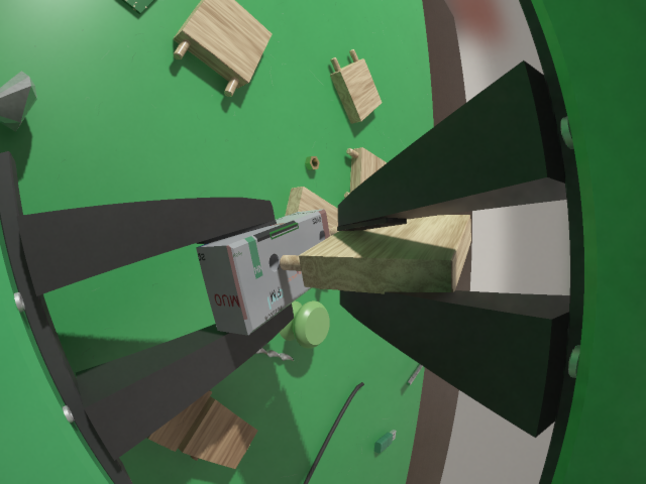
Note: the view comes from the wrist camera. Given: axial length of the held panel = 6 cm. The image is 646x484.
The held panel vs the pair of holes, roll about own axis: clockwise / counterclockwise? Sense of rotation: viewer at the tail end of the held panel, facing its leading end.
counterclockwise
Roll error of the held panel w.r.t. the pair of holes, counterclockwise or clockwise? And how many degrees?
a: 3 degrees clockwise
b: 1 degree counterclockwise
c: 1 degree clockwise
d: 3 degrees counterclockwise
d
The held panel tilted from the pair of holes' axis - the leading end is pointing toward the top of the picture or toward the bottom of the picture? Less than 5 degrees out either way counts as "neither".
neither
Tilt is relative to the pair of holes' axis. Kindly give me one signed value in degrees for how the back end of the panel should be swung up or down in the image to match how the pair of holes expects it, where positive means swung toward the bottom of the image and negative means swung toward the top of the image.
-3°
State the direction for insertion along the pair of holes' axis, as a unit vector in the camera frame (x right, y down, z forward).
[-0.87, 0.05, 0.49]
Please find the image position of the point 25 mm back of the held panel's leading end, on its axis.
(367, 247)
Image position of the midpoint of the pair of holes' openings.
(301, 248)
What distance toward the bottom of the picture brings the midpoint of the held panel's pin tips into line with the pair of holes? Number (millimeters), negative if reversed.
0.8
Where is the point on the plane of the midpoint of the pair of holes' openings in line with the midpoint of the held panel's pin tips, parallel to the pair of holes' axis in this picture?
(305, 246)
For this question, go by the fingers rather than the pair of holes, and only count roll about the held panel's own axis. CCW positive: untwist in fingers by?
-19°
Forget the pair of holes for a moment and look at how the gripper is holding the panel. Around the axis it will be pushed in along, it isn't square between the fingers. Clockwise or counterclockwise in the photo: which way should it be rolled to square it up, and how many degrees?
clockwise, 19 degrees
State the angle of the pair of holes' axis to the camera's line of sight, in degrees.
58 degrees
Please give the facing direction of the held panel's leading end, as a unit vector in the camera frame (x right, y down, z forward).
[-0.85, -0.01, 0.53]
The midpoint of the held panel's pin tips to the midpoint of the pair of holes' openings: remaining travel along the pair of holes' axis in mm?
2.6 mm
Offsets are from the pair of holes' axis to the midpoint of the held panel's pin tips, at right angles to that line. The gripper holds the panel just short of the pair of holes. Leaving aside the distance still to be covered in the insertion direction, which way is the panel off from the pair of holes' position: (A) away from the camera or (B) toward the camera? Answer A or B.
A
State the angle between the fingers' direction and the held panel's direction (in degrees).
34 degrees
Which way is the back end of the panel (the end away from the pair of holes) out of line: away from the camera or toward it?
Toward it
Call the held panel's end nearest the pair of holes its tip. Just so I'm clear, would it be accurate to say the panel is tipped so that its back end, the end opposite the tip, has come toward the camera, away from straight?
Yes
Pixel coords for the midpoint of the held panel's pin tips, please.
(310, 246)
